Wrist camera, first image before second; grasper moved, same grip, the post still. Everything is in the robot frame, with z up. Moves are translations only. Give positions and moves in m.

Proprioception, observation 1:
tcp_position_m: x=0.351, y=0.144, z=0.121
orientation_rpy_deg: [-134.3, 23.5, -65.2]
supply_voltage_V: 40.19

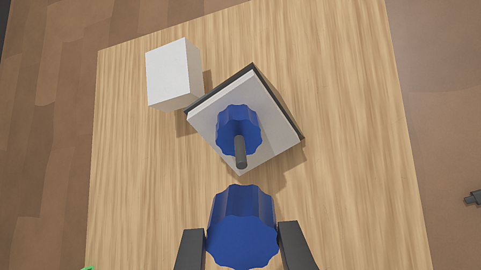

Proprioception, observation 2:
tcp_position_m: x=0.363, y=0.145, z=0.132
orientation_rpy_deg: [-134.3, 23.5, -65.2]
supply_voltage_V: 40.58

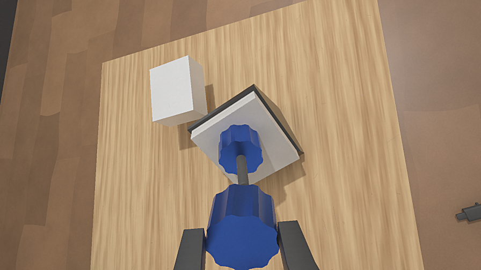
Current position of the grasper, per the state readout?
x=0.363, y=0.145, z=0.132
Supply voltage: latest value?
40.58 V
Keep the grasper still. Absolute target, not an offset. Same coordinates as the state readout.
x=0.363, y=0.145, z=0.132
